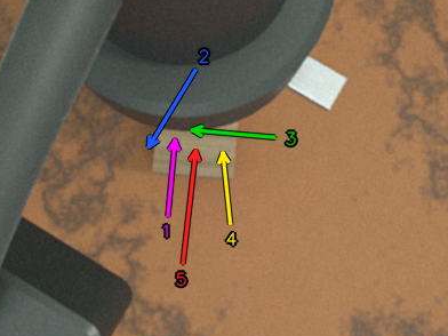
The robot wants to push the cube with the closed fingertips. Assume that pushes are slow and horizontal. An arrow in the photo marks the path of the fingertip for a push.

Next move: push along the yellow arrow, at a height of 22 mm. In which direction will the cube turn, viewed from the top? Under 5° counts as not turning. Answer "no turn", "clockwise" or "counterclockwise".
counterclockwise

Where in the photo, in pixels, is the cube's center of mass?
(197, 139)

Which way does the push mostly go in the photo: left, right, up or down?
up

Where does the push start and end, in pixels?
From (230, 223) to (222, 153)
